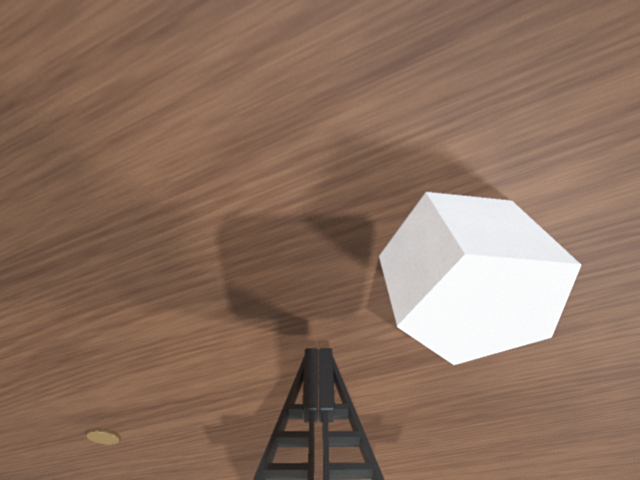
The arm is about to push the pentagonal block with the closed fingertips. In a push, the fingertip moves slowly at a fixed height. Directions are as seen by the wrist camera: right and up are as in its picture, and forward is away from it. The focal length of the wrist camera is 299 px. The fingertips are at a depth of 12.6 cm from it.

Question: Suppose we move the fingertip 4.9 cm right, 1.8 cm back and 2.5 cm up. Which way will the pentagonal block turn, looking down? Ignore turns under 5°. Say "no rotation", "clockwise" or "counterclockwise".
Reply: counterclockwise

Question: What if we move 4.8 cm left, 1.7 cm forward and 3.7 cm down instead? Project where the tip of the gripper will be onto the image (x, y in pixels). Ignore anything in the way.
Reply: (218, 419)
